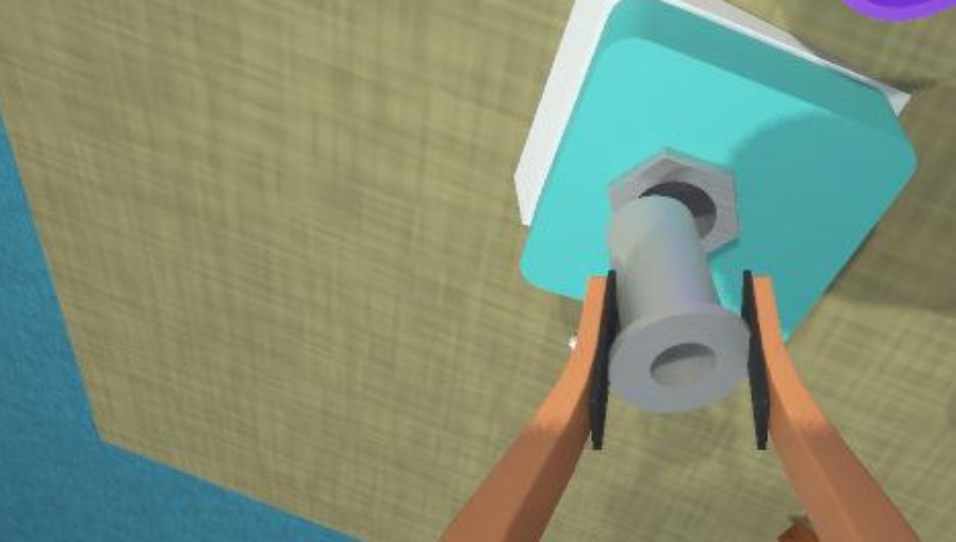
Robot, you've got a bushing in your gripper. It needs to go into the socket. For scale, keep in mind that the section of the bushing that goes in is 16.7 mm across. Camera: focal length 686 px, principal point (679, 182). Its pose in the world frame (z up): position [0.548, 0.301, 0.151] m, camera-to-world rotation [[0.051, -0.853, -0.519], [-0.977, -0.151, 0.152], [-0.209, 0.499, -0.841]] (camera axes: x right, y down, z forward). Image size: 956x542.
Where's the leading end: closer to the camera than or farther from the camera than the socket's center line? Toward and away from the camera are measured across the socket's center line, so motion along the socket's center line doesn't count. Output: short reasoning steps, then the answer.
Leading end at (650, 231), socket at (674, 215)
Gap along the axis ≈ 13.5 mm
Pushed straight in, it lands at (652, 188)
Its miss has a component of 26.0 px closer to the camera
Scale that way ≈ 3.86 px/mm
Offset = 26.0 / 3.86 = 6.7 mm
So: closer

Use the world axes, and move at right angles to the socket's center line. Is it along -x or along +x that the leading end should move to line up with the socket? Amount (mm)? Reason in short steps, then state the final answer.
Move right ≈ 4.7 mm, along [0.01, -0.98, -0.21]
Move farther from the camera ≈ 6.7 mm, along [-1.00, 0.00, -0.08]
x: 4.7 × 0.01 + 6.7 × -1.0 = -6.7 mm
So: -x, 6.7 mm

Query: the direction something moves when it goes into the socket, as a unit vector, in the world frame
[0.08, 0.21, -0.97]

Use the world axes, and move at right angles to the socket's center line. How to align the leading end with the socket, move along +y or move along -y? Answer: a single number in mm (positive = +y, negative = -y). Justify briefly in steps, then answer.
Move right ≈ 4.7 mm, along [0.01, -0.98, -0.21]
Move farther from the camera ≈ 6.7 mm, along [-1.00, 0.00, -0.08]
y: 4.7 × -0.98 + 6.7 × 0.0 = -4.6 mm
So: -4.6

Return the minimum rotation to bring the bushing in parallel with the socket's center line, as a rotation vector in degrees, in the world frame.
[-11, 0, -1]

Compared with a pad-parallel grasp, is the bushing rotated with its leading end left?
yes

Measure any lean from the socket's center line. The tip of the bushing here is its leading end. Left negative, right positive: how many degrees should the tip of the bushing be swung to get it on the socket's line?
11°

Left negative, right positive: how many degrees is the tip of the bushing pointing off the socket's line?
-11°
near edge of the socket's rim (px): (676, 181)
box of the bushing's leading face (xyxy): [606, 195, 694, 264]
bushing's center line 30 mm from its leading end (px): (681, 357)
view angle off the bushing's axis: 41 degrees
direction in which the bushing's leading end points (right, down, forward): [-0.19, -0.58, 0.79]
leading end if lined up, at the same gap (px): (674, 259)
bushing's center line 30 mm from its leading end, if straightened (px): (643, 359)
